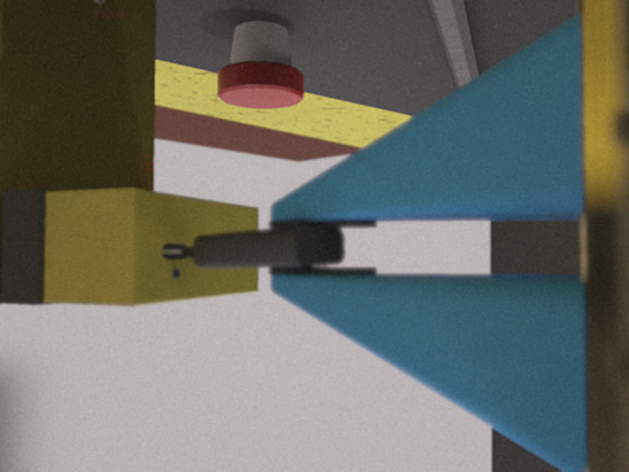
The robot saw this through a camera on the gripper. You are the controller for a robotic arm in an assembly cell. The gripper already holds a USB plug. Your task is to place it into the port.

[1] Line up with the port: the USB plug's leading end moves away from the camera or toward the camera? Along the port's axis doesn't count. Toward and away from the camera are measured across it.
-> toward
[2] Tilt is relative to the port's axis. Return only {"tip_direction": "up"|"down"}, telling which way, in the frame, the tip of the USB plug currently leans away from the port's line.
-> {"tip_direction": "down"}
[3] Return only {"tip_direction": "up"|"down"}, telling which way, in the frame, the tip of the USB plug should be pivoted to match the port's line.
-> {"tip_direction": "up"}
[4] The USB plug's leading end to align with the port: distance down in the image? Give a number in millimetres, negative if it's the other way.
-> -0.2
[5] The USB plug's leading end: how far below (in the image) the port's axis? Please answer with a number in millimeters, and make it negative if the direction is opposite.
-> +0.2
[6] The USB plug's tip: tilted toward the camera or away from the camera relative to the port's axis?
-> away
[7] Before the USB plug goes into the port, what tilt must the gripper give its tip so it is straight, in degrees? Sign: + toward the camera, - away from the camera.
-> +26.8°
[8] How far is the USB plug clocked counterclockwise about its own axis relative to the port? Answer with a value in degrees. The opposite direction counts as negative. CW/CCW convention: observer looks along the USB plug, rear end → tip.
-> +0.8
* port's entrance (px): (175, 251)
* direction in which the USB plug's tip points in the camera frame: [-0.66, 0.05, 0.75]
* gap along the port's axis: 3.7 mm
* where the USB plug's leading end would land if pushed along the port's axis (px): (183, 252)
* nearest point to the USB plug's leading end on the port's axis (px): (191, 251)
